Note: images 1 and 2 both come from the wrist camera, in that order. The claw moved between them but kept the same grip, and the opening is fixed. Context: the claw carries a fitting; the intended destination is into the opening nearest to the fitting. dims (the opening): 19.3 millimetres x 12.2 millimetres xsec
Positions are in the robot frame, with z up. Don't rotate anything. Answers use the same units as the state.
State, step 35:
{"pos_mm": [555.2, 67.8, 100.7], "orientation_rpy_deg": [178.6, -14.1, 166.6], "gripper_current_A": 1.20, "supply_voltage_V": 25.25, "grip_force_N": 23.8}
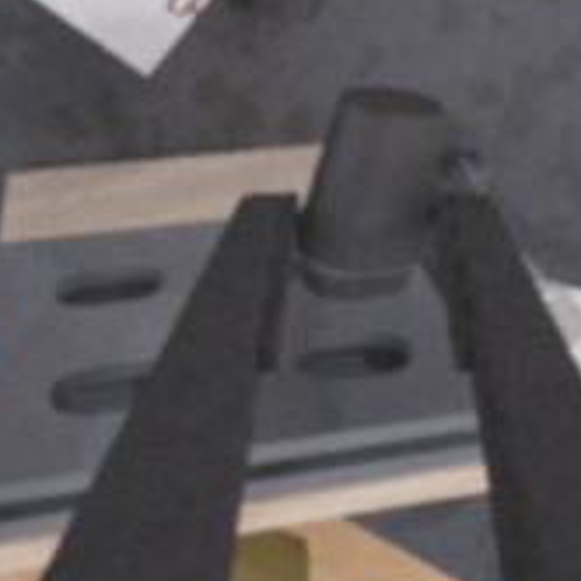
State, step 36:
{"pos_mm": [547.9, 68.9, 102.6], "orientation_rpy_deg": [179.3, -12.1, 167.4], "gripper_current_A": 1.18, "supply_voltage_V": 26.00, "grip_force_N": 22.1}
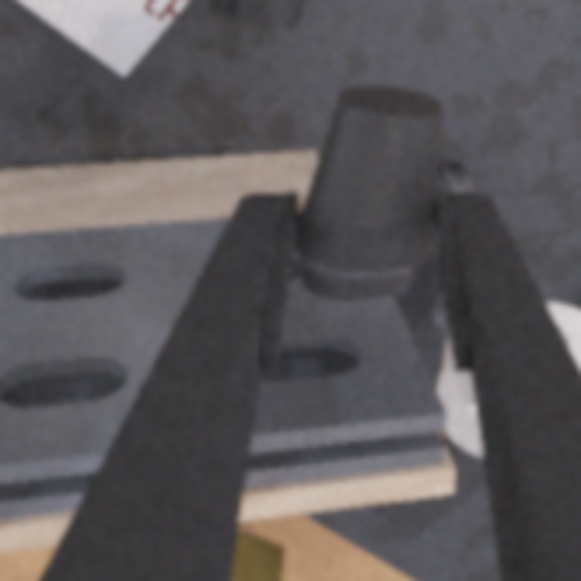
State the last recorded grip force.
22.1 N
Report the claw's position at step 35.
[555.2, 67.8, 100.7]
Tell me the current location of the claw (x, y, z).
[547.9, 68.9, 102.6]
